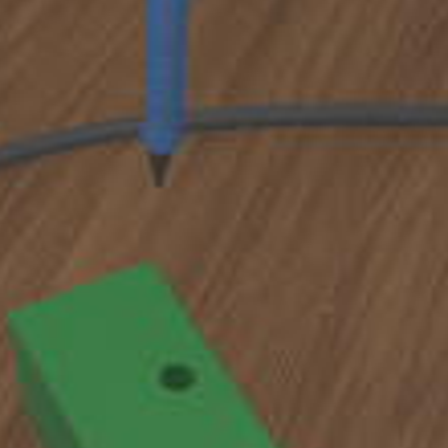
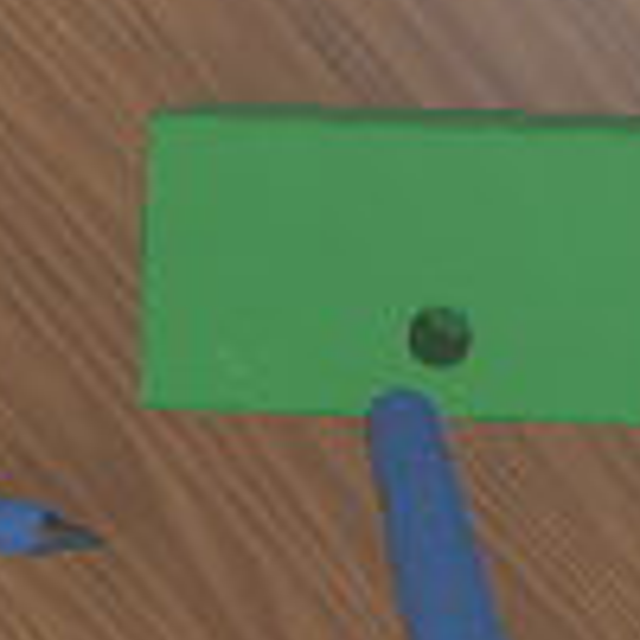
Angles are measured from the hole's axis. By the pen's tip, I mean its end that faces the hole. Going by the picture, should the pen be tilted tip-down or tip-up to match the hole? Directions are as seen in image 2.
tip-down

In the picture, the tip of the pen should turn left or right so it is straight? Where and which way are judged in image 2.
right

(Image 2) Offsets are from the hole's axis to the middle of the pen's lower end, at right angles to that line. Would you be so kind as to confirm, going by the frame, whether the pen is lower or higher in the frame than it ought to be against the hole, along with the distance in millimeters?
Higher, 3.4 mm

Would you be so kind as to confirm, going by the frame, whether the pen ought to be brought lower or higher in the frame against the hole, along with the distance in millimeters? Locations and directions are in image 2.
Lower, 3.4 mm
